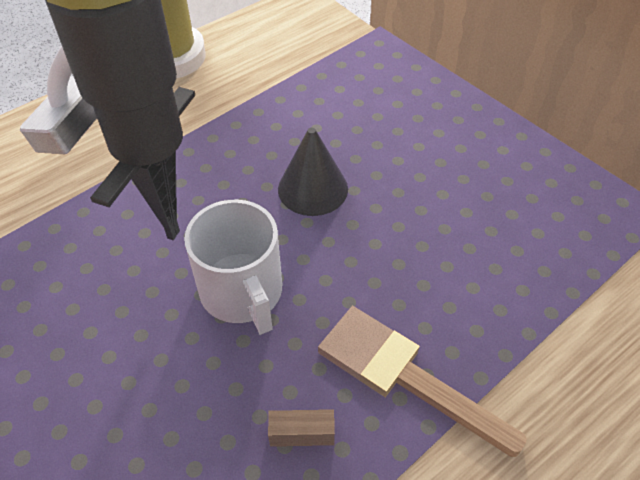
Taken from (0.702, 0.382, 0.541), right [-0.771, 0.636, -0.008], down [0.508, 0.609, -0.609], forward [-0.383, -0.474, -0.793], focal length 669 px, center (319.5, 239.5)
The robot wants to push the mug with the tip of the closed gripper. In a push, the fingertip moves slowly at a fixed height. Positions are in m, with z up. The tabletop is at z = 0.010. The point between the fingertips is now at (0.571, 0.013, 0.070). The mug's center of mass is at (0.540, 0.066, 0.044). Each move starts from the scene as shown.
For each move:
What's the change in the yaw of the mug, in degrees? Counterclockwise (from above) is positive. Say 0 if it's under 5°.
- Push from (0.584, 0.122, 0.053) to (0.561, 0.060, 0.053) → -31
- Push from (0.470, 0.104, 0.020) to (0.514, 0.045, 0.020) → 37
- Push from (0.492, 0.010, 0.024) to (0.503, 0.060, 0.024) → -25
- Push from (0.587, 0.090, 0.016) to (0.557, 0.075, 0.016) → 0
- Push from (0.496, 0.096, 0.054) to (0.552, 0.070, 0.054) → -27
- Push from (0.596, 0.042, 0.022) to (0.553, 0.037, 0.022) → -33
